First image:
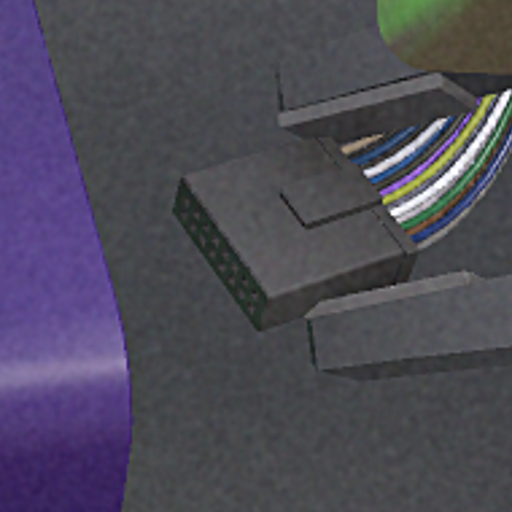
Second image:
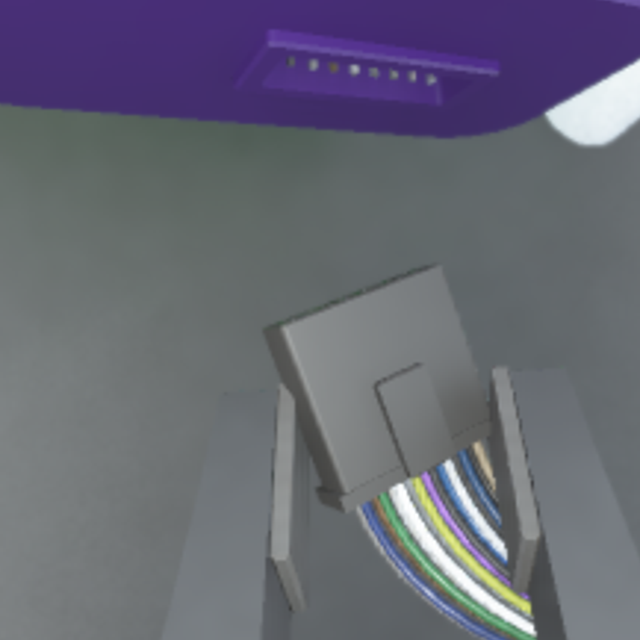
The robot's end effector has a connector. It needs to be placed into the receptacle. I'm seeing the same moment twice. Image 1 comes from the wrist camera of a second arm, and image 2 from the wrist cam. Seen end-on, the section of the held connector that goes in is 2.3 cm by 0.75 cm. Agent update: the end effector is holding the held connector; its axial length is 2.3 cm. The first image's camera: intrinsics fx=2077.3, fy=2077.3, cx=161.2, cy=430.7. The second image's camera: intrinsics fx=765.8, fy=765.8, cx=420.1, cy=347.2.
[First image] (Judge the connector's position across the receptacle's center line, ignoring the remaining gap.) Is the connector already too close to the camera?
No
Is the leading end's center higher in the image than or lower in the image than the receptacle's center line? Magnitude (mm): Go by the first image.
Lower, 7.2 mm
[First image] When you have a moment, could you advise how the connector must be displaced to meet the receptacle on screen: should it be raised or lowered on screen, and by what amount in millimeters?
Raised, 7.2 mm
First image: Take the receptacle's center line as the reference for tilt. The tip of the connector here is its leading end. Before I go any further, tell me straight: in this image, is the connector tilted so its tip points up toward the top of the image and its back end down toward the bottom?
No
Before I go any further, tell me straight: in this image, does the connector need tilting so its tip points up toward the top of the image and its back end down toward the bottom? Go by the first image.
Yes
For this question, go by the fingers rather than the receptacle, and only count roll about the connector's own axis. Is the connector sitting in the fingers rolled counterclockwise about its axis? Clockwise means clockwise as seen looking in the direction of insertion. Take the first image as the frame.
No
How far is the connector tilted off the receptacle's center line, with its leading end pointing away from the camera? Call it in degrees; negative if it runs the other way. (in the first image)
-14
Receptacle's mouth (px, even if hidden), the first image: [59, 212]
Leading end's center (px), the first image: [218, 253]
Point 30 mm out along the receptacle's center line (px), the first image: [291, 190]
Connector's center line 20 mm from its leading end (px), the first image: [344, 212]
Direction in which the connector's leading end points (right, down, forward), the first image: [-0.86, 0.31, -0.41]
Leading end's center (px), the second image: [353, 294]
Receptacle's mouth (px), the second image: [370, 83]
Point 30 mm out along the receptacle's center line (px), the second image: [399, 351]
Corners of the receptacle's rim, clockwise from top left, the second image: [283, 56], [476, 80], [441, 105], [258, 86]
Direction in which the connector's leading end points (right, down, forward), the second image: [-0.33, -0.93, -0.15]
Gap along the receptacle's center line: 22.0 mm
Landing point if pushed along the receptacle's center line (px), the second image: [334, 119]
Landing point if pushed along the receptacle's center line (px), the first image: [53, 270]
